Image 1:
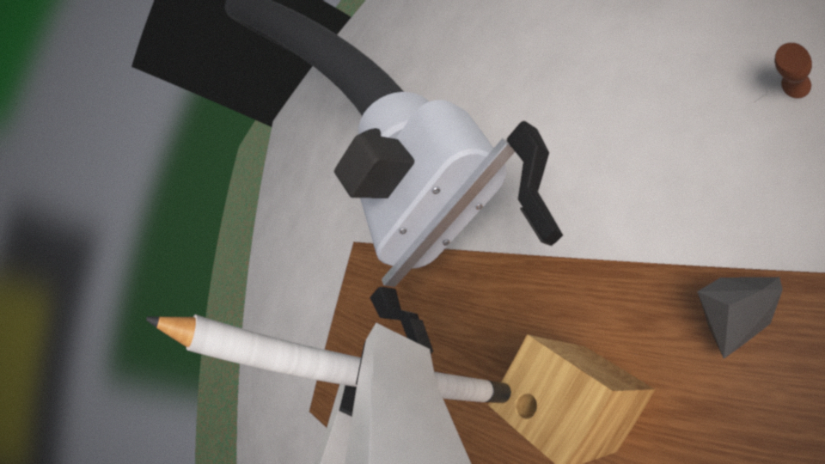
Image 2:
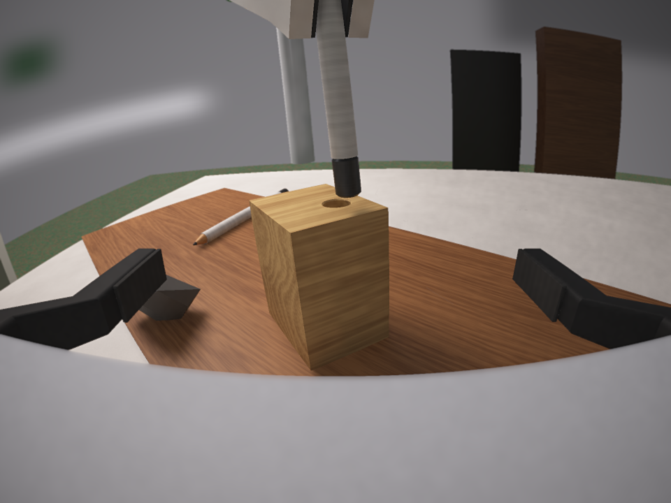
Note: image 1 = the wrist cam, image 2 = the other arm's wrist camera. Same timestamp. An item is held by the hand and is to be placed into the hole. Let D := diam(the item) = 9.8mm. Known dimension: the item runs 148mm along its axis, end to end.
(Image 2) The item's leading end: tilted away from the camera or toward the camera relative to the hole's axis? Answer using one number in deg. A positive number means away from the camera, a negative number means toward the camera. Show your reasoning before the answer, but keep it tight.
If it were straight, the item would be seen about 74° from end-on
It's seen about 73° from end-on
Its tail end leans 74 - 73 = 1° toward the camera, so its leading end points away from the camera
So: 1
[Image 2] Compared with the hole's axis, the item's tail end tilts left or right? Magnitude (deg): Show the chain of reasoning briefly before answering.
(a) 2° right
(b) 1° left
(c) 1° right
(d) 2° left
Leading end at [348, 194]
50 mm back along its center line: [333, 59]
If it were straight, that would be at [339, 58]
The difference has a component of 5.8 px left
At about 2.91 px/mm, that's 5.8 / 2.91 = 2.0 mm
Its tail end leans asin(2.0 / 50) = 2° that way, so its leading end points right
So: d
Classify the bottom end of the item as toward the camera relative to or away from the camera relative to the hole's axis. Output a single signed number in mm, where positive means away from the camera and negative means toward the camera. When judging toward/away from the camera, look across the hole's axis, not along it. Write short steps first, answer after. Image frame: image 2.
Image 2: leading end at [348, 194], hole at [336, 202]
Image 1: leading end at [503, 393], hole at [525, 406]
Let g be the gap along the axis, d the offset away from image 2's camera, and s the offset to the right in image 2
s ≈ 4.8 mm
In image 2 it looks 2.8 mm out along the axis: 0.96 g + 0.29 d - 0.01 s = 2.8
In image 1 it looks -6.2 mm across the axis (down is positive): 0.9 d + 0.44 s = -6.2
Solving: g = 5.8 mm, d = -9.2 mm
So: -9.2
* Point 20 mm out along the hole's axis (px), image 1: [498, 406]
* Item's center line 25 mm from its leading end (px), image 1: [468, 389]
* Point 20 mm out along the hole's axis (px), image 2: [333, 154]
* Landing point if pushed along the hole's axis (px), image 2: [349, 209]
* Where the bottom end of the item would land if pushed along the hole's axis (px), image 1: [511, 393]
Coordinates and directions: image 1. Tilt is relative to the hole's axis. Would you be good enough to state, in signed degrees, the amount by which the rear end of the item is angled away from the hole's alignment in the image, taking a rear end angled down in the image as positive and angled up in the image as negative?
-2°
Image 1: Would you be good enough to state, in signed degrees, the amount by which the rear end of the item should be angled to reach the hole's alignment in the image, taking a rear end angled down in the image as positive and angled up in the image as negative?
+2°
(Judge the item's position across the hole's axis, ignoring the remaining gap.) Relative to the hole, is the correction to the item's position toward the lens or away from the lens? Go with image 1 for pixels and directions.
Toward the lens
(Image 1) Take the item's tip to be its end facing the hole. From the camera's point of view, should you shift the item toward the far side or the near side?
The near side
